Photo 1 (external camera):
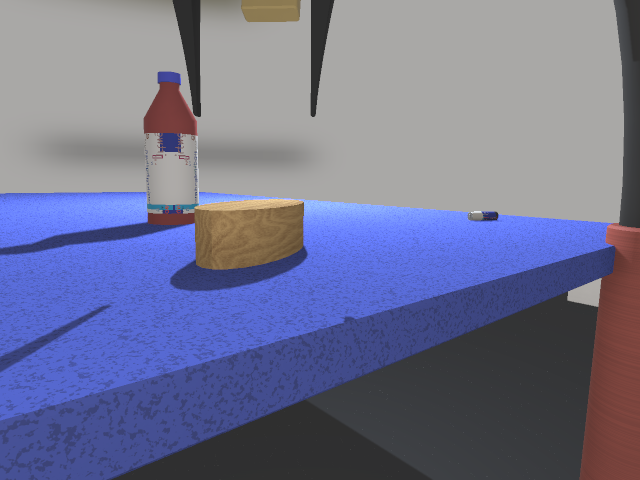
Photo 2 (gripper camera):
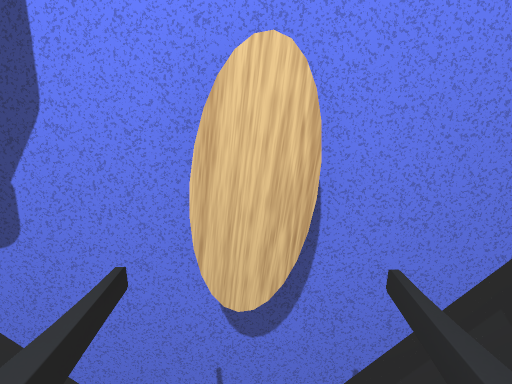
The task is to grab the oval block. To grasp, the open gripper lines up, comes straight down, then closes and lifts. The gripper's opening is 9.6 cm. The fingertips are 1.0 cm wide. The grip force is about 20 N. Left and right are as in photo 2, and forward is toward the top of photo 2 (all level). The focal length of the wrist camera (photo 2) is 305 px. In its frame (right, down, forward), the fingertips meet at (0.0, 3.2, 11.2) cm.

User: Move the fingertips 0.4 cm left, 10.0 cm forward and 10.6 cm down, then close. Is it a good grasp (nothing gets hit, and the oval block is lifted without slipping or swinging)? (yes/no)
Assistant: no

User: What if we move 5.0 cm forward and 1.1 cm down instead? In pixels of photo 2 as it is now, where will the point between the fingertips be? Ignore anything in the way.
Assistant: (257, 138)

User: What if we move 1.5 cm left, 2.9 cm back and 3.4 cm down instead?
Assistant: (227, 291)

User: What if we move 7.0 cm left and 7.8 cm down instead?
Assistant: (144, 206)

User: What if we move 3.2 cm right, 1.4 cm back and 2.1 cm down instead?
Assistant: (328, 278)
